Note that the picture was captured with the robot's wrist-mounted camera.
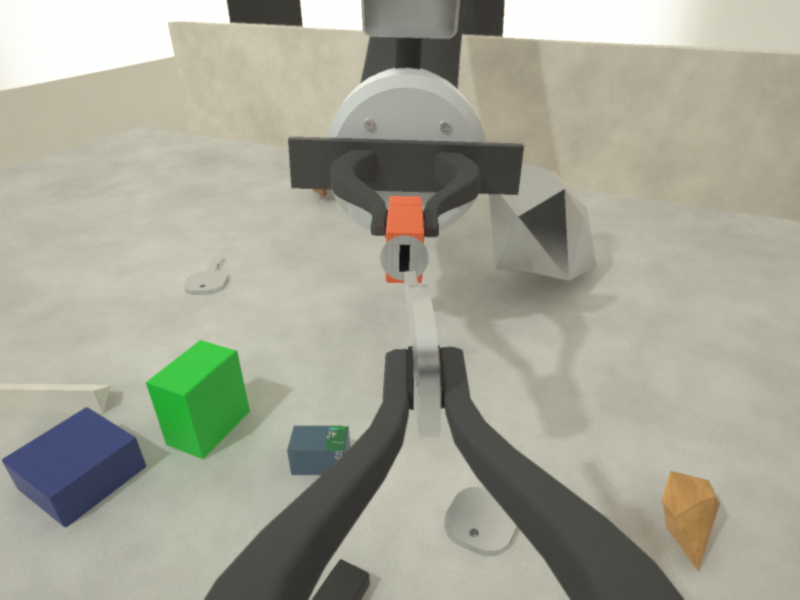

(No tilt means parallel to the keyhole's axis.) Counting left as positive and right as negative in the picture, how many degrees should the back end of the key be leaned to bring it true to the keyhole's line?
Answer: 4.0°

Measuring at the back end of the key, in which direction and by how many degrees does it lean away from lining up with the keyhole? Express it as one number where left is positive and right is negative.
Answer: -4.0°

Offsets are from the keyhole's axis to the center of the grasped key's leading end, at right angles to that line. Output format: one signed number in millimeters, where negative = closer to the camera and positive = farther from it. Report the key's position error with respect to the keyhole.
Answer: -1.2

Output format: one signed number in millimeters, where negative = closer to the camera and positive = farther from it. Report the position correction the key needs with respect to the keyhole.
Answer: 1.2

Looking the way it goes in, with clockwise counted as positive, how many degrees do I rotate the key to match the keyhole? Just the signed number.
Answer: +4.2

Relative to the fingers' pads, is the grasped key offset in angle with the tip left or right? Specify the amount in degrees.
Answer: 4.0° left

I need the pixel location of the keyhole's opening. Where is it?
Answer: (404, 258)

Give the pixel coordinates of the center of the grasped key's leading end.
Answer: (409, 281)

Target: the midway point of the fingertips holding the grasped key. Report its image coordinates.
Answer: (424, 354)

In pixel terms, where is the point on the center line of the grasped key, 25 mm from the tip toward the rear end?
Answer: (417, 328)

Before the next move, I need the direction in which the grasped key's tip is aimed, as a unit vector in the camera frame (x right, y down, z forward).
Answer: [-0.07, -0.45, 0.89]

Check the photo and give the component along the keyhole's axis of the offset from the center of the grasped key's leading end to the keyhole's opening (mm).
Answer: 18.2

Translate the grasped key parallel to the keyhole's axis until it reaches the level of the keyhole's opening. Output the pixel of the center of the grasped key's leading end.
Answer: (409, 254)

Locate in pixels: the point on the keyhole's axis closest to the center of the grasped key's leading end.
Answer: (404, 285)

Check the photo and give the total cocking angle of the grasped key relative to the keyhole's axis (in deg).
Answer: 4.0
